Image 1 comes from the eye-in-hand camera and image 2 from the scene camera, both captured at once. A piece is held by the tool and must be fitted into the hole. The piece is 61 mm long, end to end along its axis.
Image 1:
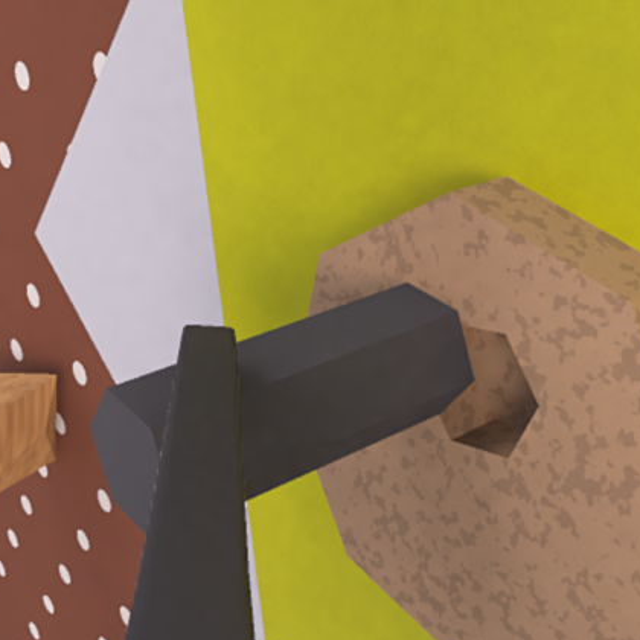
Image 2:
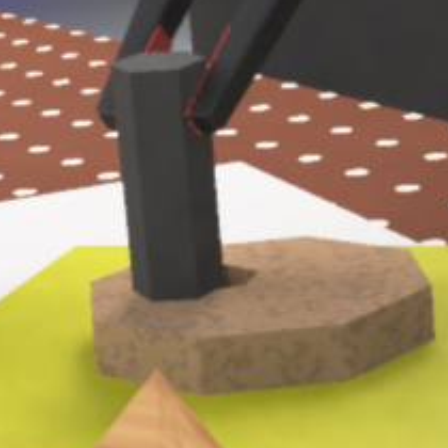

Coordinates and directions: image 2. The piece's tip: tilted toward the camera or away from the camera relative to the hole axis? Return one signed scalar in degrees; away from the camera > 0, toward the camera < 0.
3
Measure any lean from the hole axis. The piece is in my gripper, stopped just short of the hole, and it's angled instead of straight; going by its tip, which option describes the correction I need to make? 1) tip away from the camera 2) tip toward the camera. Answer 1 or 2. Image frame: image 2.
2
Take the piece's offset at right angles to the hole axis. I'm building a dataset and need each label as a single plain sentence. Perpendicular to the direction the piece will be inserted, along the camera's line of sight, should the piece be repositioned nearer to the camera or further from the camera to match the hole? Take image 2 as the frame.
It should be repositioned further from the camera.
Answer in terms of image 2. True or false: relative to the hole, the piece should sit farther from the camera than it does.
True
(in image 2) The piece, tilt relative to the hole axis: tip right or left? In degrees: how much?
0°
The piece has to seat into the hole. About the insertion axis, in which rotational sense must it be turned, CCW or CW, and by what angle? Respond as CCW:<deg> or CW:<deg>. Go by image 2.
CCW:16
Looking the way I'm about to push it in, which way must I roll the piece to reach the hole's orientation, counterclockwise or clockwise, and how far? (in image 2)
Counterclockwise, 16°.
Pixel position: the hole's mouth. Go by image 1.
(476, 389)
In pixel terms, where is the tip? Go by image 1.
(424, 348)
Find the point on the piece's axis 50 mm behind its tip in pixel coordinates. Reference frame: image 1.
(192, 441)
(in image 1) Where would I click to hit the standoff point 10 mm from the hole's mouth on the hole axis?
(437, 407)
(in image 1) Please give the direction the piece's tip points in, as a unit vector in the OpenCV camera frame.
[0.81, -0.32, 0.50]
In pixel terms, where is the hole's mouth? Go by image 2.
(212, 278)
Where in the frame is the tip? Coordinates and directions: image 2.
(178, 287)
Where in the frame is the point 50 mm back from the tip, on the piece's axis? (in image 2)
(161, 103)
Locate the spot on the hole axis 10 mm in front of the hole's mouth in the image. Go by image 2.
(209, 242)
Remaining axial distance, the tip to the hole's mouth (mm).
0.7 mm
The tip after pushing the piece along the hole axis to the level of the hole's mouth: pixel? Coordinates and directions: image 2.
(179, 289)
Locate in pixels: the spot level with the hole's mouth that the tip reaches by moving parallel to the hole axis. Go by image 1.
(426, 347)
